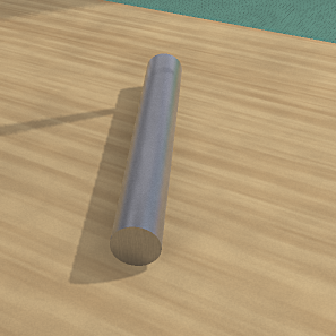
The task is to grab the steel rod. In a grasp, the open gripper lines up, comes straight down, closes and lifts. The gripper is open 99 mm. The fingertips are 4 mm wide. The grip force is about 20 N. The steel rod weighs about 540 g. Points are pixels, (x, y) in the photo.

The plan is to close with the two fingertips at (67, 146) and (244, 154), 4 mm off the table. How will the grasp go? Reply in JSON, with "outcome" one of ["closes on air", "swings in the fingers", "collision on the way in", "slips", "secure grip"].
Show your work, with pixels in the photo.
Way in: clear.
The fingers overlap it by 19 mm from their tips.
Width at the pads: 22 mm
Once gripped, the pads press on it head-on.
Weight: about 540 g
Center of mass: (152, 141), 3 mm horizontally from the middle of where it's gripped
The pads can hold that.
Answer: {"outcome": "secure grip"}
